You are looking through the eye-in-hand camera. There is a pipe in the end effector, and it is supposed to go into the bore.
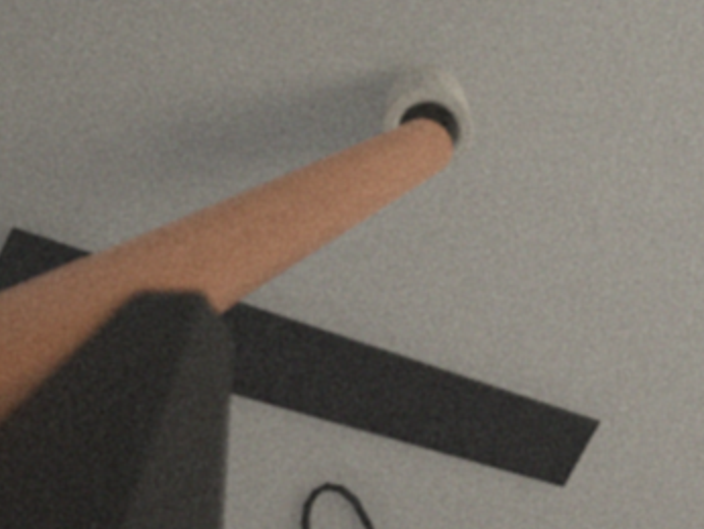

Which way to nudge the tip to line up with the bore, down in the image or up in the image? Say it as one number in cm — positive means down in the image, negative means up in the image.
0.0
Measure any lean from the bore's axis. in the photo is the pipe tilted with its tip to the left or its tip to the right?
right
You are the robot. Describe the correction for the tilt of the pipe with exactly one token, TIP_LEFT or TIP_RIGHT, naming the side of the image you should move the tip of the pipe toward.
TIP_LEFT
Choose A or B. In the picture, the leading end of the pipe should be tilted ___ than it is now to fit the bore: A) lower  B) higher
B
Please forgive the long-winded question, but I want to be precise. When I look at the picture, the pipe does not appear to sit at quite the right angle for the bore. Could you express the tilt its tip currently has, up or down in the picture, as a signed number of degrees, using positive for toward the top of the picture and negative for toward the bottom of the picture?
-2.5°
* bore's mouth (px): [428, 130]
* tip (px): [423, 147]
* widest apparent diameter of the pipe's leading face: 59 px
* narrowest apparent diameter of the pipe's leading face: 53 px
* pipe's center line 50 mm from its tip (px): [279, 223]
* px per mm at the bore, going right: 5.3
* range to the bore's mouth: 17.0 cm
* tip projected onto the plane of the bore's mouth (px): [423, 132]
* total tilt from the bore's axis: 19.6°
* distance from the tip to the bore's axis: 0.1 cm
